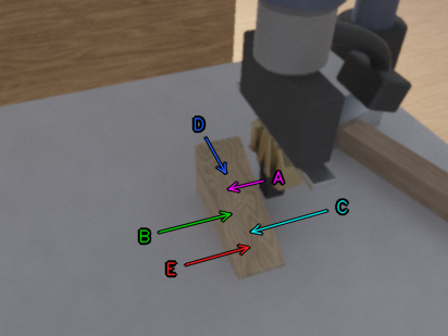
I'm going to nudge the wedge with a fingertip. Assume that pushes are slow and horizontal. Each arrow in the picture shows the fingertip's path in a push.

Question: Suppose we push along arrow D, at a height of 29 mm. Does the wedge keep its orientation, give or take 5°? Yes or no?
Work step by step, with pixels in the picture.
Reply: The push goes from (205, 138) to (225, 172).
In the picture, it goes mostly down.
The center of mass is at (231, 197). Projected to the push's height, it's at (232, 185).
The push's line passes through the center of mass.
Pushing down, through the center of mass, slides it with almost no turn.
Answer: Yes
